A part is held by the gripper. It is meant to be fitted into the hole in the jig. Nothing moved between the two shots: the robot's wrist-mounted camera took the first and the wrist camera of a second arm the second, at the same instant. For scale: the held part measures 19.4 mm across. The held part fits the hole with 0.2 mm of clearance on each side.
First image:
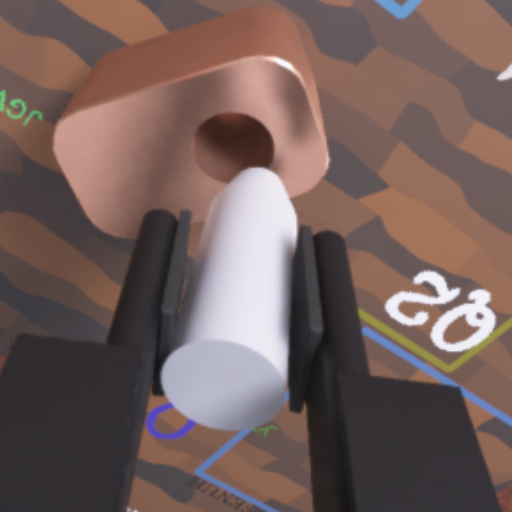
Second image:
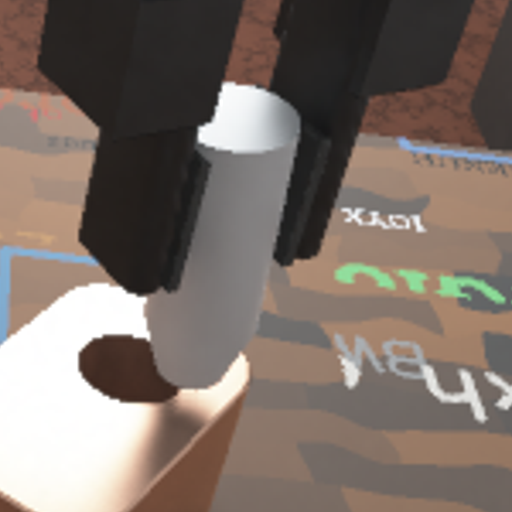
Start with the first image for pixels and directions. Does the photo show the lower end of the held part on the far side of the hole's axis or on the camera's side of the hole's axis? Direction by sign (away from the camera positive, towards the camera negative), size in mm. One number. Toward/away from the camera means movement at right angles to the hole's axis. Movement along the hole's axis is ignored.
7.9
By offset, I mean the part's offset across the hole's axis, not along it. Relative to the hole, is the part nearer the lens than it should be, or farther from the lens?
Farther
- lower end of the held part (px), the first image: (257, 189)
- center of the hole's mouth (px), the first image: (233, 148)
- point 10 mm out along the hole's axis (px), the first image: (230, 173)
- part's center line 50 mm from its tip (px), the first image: (224, 375)
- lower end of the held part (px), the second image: (190, 366)
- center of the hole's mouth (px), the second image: (130, 368)
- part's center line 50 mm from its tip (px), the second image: (234, 127)
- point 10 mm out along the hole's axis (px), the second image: (141, 325)
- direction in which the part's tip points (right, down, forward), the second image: [0.00, 0.78, 0.63]
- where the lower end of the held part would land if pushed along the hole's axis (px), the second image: (185, 385)
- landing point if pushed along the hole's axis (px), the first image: (257, 178)
